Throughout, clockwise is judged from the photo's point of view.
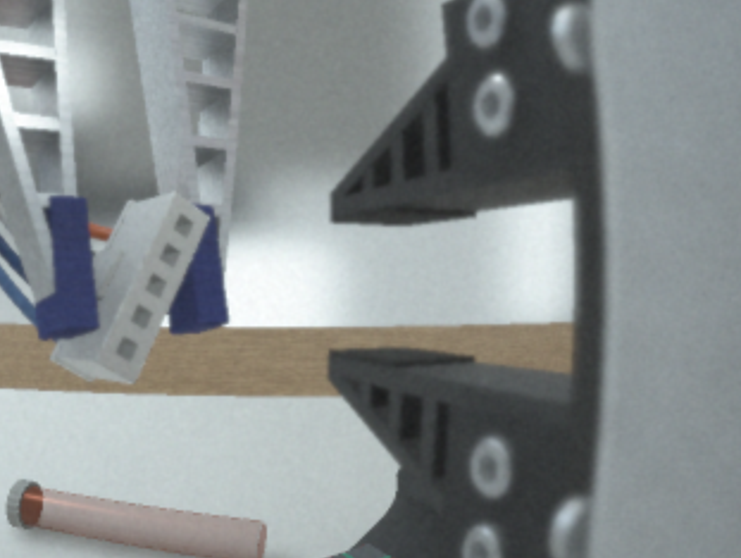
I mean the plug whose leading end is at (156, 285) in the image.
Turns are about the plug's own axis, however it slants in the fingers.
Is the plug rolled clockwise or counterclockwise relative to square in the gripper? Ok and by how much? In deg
Clockwise, 30°

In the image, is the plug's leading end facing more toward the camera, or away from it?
Toward
